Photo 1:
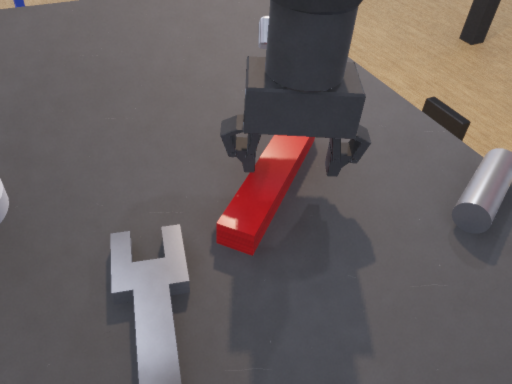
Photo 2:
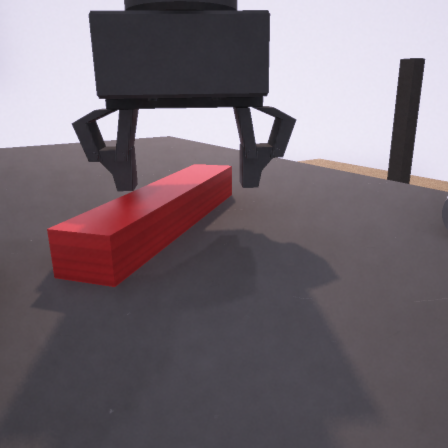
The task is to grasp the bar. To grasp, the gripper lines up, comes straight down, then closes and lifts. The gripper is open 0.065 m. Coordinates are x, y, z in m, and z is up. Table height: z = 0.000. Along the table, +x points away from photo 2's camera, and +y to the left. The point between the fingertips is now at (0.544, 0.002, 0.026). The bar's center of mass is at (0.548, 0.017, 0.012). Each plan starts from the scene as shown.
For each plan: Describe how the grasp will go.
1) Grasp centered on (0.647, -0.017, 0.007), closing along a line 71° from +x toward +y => The fingers miss it, and close on air.
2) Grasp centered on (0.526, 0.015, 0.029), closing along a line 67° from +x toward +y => The fingers miss it, and close on air.
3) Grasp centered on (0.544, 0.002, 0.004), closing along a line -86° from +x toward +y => A finger hits the bar on the way in.
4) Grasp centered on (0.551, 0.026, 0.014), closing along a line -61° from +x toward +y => A finger hits the bar on the way in.
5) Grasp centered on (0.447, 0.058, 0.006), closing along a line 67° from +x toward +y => A finger hits the wrench on the way in.
